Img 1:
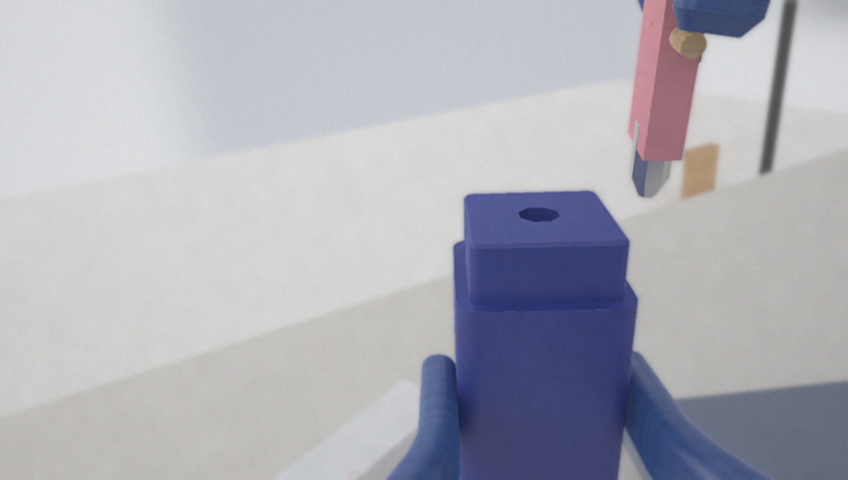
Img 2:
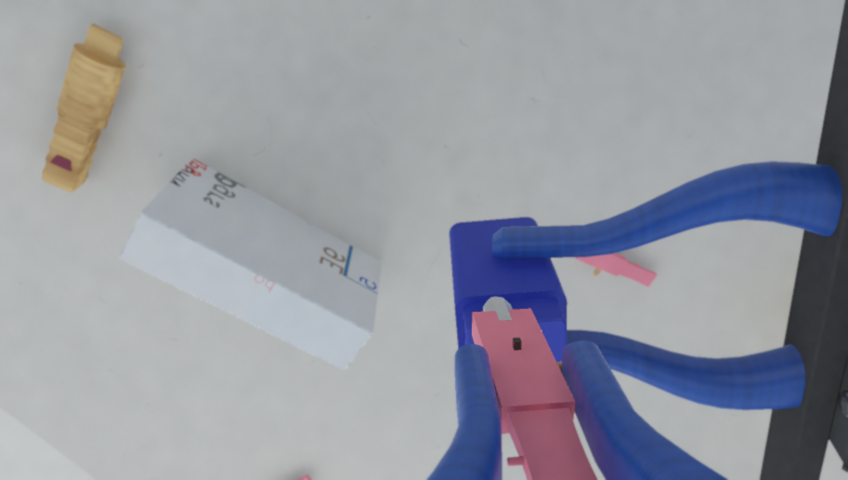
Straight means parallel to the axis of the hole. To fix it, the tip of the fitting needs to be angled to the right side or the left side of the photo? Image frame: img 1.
It needs to be angled to the right side.
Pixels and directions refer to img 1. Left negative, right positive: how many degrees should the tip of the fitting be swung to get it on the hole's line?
2°
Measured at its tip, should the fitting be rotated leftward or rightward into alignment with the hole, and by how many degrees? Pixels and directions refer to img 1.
Rightward, 2°
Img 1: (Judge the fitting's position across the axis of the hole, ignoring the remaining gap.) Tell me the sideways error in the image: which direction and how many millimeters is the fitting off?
Right, 12.3 mm
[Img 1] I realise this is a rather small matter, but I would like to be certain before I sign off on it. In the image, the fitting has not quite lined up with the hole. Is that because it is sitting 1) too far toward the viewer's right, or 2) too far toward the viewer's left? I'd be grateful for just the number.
1
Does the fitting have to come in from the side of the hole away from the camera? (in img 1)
Yes
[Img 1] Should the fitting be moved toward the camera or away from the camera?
toward the camera
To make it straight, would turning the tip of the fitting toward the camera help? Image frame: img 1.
Yes
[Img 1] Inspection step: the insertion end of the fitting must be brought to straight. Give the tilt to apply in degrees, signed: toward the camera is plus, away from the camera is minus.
5°
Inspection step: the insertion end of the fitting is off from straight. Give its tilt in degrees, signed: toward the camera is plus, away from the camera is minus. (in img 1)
-5°
